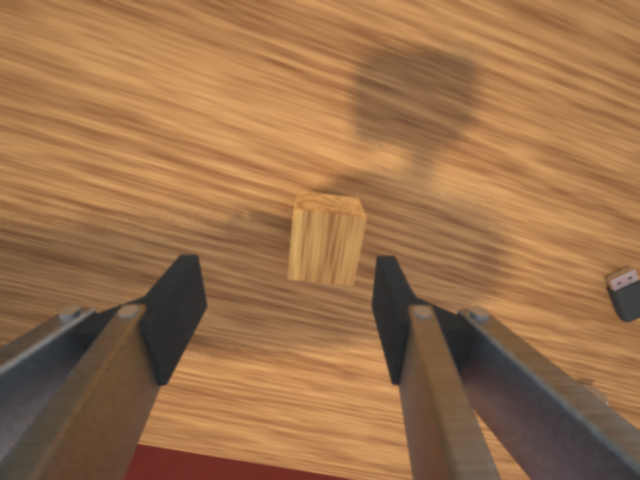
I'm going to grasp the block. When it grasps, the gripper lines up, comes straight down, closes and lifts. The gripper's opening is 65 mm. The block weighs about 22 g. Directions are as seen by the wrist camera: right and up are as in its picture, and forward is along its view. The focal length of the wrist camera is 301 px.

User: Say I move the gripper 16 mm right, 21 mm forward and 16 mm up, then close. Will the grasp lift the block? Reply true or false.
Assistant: false

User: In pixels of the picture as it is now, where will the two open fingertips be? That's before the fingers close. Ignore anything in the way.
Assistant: (258, 239) and (401, 239)

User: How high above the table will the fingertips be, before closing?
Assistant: 34 mm

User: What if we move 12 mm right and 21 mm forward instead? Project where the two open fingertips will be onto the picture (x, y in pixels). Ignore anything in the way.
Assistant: (247, 275) and (390, 275)

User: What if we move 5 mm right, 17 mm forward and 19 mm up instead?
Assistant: (229, 233) and (377, 234)
